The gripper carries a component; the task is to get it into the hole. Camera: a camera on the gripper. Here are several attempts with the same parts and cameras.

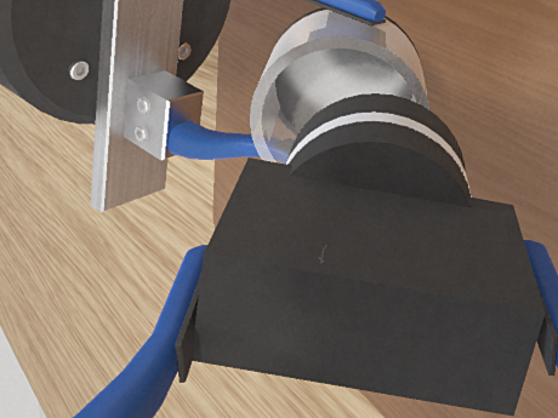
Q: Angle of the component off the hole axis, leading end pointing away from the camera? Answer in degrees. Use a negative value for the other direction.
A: 0

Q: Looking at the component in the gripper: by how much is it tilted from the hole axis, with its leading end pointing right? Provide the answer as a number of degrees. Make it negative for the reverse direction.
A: 2
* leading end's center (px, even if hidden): [376, 162]
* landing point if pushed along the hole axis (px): [376, 124]

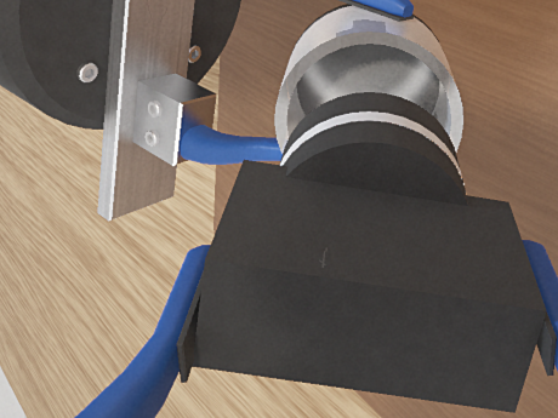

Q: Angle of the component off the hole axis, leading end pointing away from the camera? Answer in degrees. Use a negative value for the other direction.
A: -1

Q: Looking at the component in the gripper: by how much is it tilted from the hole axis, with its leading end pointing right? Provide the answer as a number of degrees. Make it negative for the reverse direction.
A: 1
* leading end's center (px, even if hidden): [369, 160]
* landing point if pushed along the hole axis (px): [369, 134]

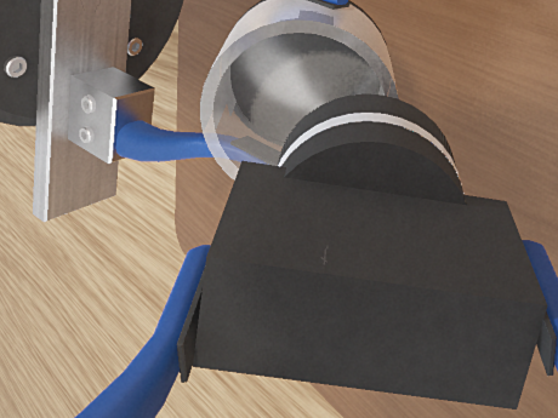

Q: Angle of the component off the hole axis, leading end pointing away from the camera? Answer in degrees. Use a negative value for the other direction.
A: 0

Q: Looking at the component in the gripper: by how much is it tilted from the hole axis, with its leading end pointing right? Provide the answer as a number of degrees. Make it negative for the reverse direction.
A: 2
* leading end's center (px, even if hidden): [366, 163]
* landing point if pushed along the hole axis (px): [365, 149]

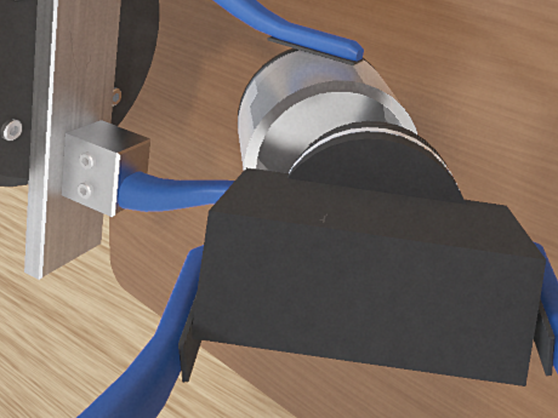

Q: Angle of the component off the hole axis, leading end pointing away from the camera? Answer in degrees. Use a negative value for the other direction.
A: 19

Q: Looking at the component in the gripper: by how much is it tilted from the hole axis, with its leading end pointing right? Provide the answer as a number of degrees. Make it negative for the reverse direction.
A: 7
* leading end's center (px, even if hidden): [370, 200]
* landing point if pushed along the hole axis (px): [350, 157]
